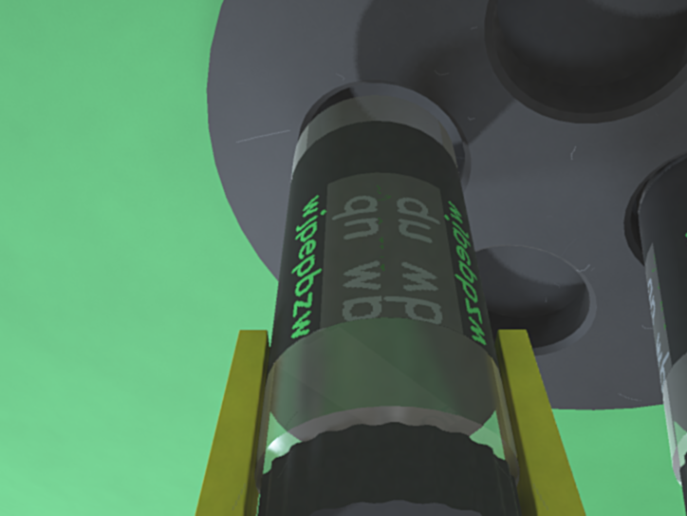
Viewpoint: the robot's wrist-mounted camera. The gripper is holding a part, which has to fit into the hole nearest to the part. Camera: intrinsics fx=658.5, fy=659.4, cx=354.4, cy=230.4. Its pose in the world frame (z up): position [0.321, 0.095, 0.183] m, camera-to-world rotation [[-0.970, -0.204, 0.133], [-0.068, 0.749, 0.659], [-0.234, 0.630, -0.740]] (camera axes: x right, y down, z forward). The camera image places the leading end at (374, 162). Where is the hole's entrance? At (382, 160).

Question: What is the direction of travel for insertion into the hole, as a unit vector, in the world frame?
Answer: [0.00, 0.00, -1.00]

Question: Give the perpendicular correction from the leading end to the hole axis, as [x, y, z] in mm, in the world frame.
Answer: [-0.3, 8.1, 0.0]

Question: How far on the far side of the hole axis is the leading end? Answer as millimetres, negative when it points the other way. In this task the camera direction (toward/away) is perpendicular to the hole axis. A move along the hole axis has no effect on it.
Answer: -8

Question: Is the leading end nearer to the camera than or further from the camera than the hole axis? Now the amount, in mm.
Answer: nearer, 8 mm

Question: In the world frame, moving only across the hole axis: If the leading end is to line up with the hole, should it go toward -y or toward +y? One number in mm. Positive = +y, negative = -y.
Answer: 8

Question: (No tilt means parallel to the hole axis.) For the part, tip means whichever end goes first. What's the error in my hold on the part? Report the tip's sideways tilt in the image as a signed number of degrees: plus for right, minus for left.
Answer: -13.0°

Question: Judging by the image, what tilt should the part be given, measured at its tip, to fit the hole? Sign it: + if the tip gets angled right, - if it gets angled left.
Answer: 13.0°

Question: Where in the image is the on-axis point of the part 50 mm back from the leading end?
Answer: (379, 290)

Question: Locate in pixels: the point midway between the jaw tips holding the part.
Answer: (381, 352)

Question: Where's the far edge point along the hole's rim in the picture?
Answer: (360, 218)

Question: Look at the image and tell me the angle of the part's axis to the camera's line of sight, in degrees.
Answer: 34.6°

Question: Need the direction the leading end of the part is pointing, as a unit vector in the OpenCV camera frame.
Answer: [0.00, -0.65, 0.76]

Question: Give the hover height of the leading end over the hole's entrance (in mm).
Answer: 13 mm

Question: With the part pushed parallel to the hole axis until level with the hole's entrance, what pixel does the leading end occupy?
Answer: (383, 137)

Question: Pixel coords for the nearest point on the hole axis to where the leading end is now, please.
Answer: (372, 186)

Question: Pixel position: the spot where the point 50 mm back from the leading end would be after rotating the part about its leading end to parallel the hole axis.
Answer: (326, 286)

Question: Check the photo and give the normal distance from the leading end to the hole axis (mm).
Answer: 8 mm

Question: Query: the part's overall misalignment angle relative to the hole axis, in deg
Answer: 13.5°
